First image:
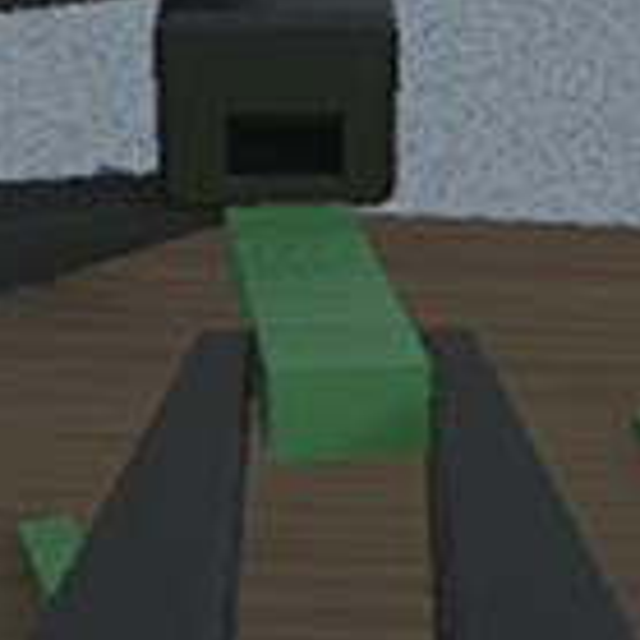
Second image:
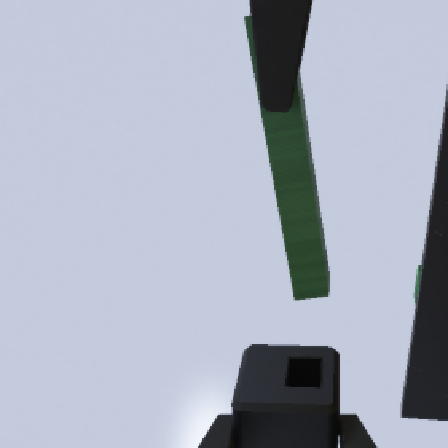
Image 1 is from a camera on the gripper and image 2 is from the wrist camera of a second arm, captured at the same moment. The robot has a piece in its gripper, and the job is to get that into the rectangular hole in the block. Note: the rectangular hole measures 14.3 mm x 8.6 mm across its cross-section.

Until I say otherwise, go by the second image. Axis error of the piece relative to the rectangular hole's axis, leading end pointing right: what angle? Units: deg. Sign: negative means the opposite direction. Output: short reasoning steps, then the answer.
Leading end at (313, 287)
30 mm back along its center line: (292, 159)
If it were straight, that would be at (315, 160)
The difference has a component of 23.0 px left
At about 4.6 px/mm, that's 23.0 / 4.6 = 5.0 mm
Its rear end leans asin(5.0 / 30) = 10° that way, so its leading end points right
=> 10
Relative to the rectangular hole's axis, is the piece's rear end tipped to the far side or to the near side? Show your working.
If it were straight, the piece would be seen about 64° from end-on
It's seen about 70° from end-on
Its rear end leans 70 - 64 = 6° to the far side, so its leading end points to the near side
=> far side
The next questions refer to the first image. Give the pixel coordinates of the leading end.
(286, 239)
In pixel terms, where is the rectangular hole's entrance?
(284, 148)
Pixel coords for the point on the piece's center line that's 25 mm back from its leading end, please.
(309, 301)
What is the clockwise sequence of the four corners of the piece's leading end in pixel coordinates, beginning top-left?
(225, 207), (346, 202), (346, 271), (227, 275)
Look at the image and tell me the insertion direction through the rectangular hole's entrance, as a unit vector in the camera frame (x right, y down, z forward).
[-0.05, -0.40, 0.91]
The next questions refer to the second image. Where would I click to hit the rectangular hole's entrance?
(304, 370)
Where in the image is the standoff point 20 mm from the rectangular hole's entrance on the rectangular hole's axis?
(305, 302)
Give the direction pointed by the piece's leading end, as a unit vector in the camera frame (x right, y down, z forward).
[0.17, 0.87, 0.47]
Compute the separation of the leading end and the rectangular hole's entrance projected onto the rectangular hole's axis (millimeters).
23.9
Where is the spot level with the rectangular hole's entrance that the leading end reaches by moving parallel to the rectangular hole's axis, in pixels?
(311, 371)
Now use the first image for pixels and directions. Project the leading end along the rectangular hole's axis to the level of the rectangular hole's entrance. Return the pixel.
(285, 161)
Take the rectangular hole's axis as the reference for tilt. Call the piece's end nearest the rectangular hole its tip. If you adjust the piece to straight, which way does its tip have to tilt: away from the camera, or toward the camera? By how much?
Toward the camera, 10 degrees
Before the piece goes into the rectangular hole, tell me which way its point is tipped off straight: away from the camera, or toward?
Away
